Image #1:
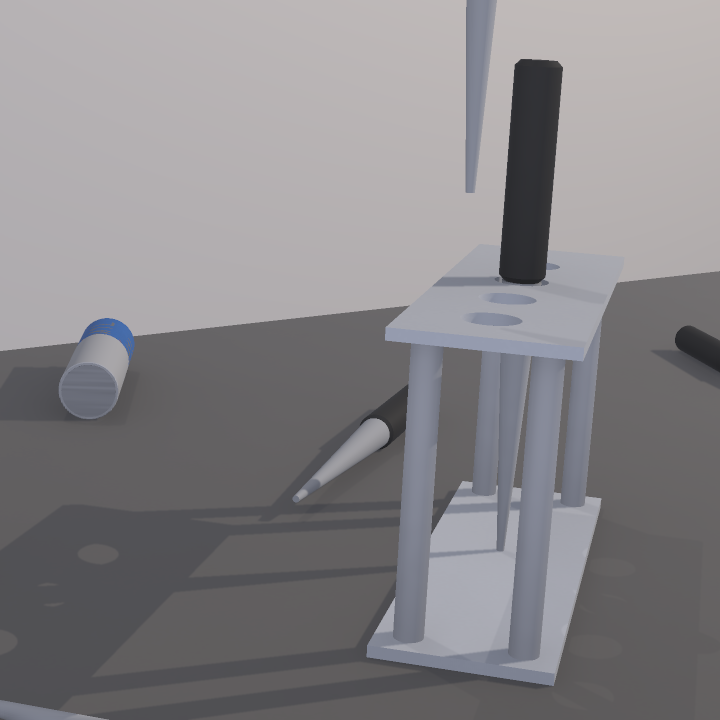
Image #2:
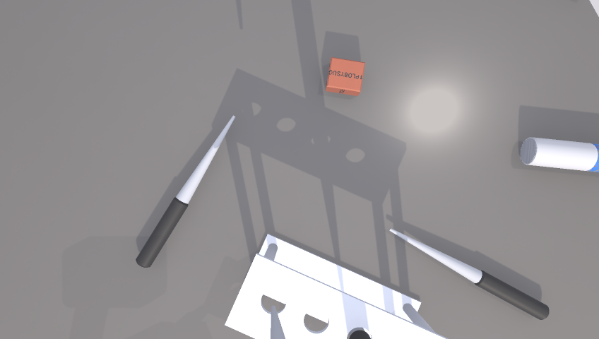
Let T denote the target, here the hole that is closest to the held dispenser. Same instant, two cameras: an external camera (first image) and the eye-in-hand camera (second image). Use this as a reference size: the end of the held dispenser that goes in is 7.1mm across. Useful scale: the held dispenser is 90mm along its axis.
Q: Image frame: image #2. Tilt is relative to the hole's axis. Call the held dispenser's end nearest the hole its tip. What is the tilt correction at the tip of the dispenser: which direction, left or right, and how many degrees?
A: Right, 7.1°

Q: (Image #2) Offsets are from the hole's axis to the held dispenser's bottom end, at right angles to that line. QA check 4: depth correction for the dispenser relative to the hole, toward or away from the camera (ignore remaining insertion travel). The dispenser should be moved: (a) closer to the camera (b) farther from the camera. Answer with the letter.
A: b

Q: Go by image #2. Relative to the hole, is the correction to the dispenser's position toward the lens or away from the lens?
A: Away from the lens

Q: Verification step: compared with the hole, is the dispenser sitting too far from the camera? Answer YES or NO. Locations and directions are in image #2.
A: NO
